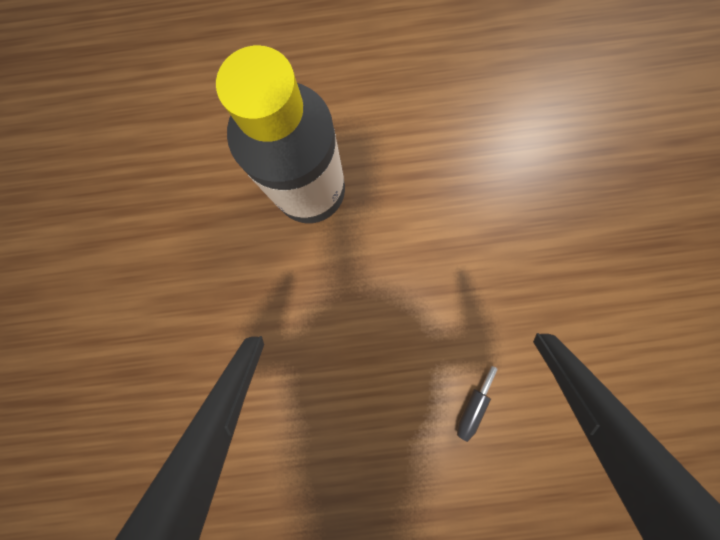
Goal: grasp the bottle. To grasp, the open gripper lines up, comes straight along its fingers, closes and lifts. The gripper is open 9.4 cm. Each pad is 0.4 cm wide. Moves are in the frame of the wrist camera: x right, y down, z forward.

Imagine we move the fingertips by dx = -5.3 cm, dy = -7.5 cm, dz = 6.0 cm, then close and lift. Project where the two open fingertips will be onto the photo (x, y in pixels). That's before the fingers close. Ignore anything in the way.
[201, 177] and [372, 173]

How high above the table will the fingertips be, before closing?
4.2 cm

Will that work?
Yes.

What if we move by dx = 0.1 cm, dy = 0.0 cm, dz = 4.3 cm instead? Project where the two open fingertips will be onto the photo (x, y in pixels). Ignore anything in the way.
[293, 319] and [485, 317]

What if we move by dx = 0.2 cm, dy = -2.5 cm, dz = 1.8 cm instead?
[283, 269] and [513, 265]

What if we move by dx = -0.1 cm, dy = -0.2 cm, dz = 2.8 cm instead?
[280, 320] and [494, 318]

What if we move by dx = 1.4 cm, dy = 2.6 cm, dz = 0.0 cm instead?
[302, 413] and [574, 412]
